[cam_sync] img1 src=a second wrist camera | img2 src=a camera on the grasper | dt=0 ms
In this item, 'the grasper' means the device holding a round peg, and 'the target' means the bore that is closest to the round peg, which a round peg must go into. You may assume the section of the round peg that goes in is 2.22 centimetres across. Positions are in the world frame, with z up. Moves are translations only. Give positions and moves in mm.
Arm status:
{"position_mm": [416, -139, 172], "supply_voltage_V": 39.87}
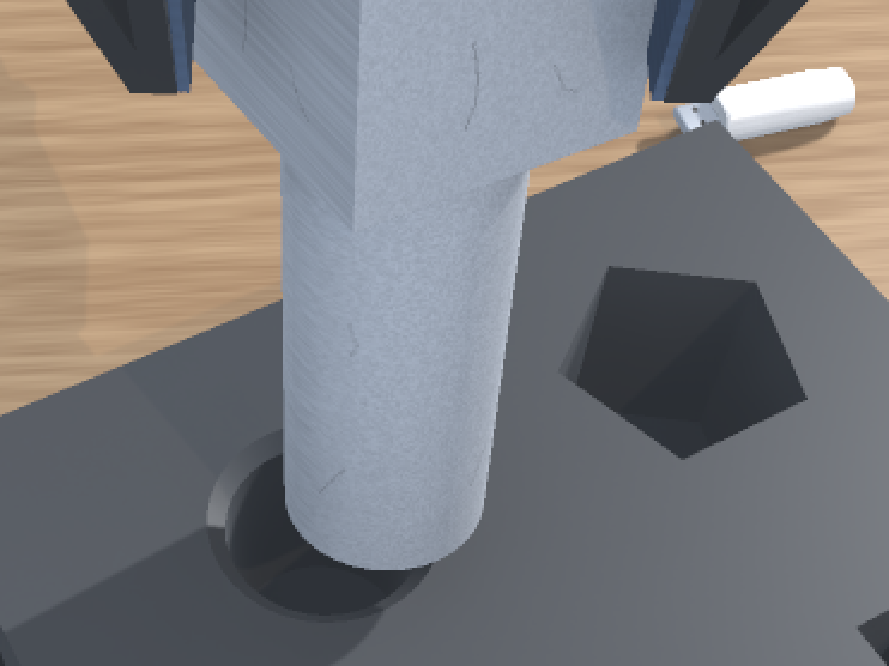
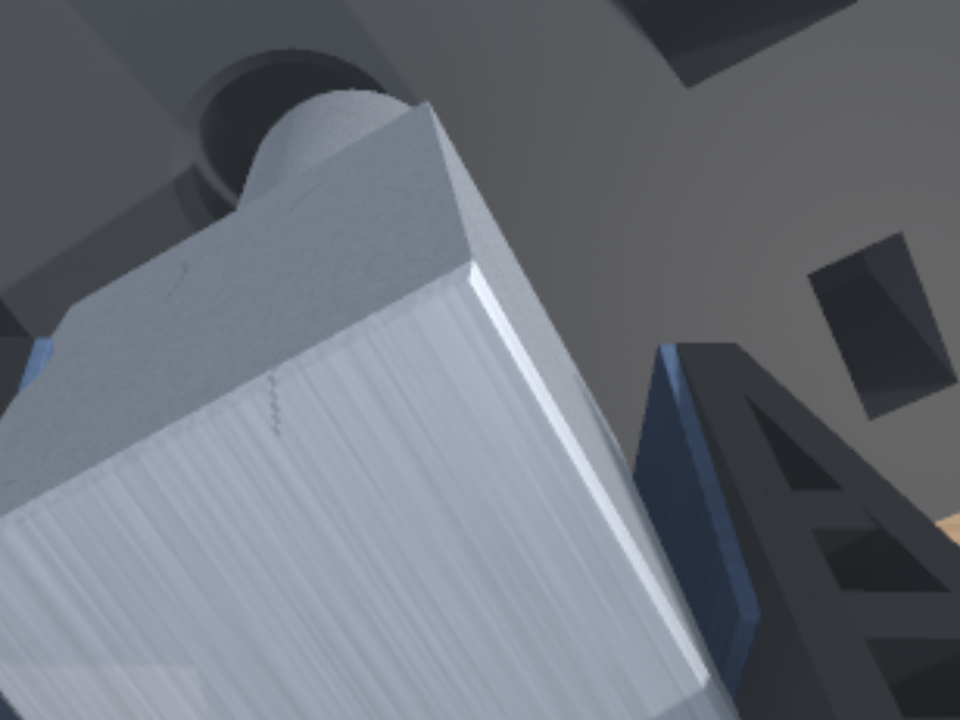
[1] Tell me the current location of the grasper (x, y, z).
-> [416, -139, 172]
